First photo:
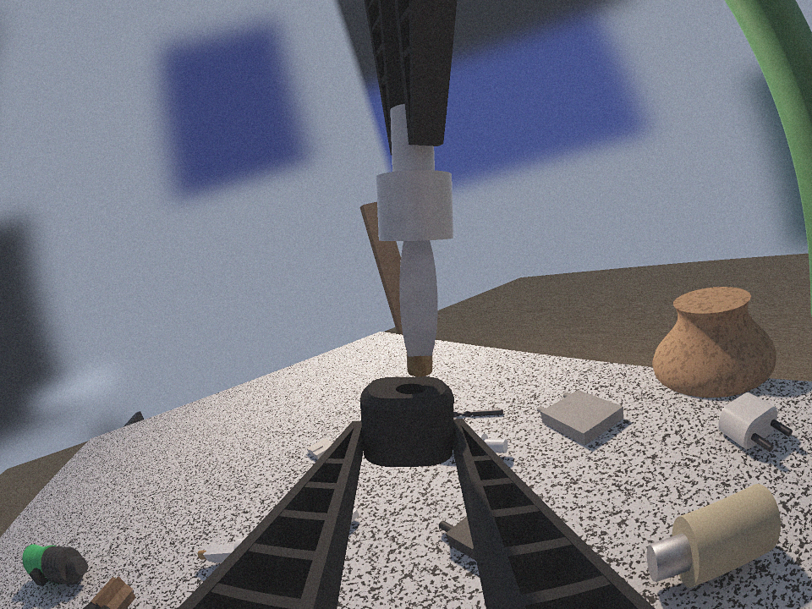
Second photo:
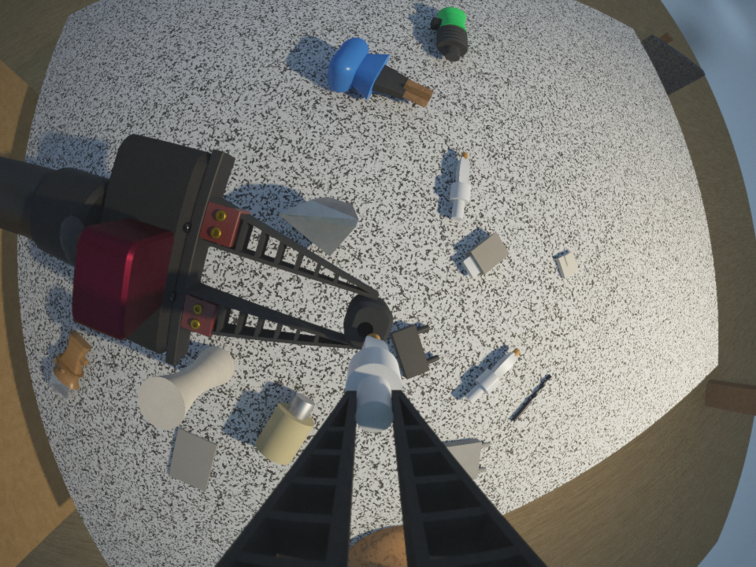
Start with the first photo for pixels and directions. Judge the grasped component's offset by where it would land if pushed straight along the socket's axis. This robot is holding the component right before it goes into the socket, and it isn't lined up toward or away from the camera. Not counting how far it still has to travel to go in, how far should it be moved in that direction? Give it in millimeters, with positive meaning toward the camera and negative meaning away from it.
+4.4 mm

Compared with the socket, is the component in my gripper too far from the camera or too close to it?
It's too far from the camera.

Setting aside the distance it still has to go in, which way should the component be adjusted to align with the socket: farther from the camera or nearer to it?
Nearer

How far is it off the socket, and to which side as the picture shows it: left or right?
2.4 mm to the right

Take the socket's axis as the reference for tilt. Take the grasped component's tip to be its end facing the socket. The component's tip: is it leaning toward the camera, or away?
away

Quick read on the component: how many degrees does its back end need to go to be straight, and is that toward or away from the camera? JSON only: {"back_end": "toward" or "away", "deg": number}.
{"back_end": "away", "deg": 7}
